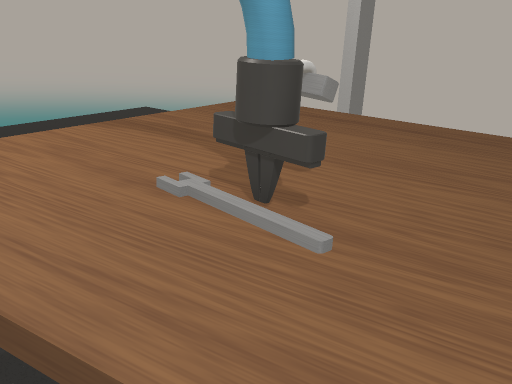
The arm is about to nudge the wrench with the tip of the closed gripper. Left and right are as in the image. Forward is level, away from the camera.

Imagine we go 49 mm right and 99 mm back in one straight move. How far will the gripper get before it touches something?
About 75 mm
